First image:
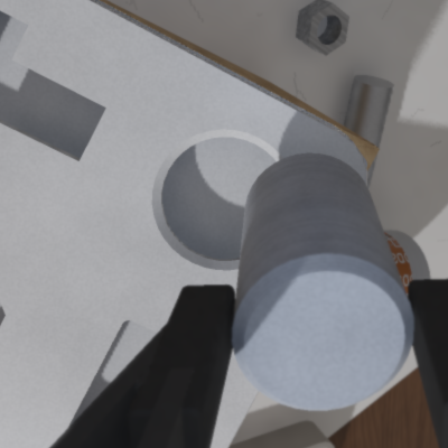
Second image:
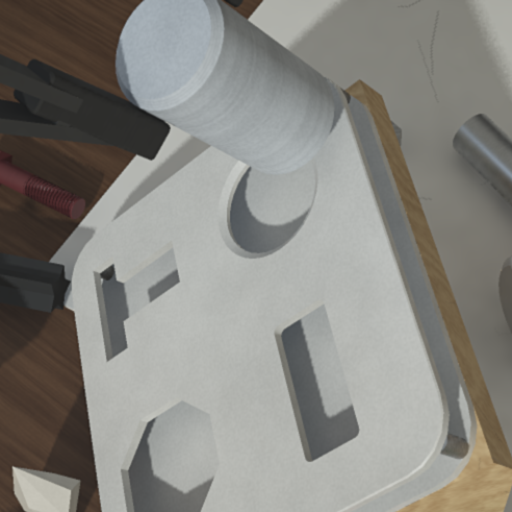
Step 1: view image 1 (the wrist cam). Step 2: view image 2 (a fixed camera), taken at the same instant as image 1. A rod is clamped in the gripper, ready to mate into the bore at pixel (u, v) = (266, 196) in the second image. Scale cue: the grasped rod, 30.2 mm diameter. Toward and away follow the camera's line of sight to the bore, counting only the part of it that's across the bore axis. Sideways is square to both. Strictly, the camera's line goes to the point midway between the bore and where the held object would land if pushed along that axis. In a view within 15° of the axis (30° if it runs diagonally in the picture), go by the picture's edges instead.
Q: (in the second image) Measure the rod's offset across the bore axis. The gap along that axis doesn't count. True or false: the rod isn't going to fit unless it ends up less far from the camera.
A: False

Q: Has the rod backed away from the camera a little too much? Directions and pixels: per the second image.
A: No

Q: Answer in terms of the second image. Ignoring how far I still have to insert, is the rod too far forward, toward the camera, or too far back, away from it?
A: It's too far forward.

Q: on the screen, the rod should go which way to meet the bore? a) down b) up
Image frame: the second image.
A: a

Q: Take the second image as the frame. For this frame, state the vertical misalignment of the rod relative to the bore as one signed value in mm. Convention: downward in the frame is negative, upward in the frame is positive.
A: +20 mm

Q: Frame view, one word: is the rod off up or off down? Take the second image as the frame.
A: up

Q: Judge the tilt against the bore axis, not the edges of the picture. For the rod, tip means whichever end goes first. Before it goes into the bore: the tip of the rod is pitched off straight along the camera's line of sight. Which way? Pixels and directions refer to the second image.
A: Away from the lens

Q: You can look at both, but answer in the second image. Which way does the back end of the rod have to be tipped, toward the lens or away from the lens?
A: Away from the lens

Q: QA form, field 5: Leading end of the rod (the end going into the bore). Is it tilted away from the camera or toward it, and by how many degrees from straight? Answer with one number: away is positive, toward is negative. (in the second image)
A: 11°
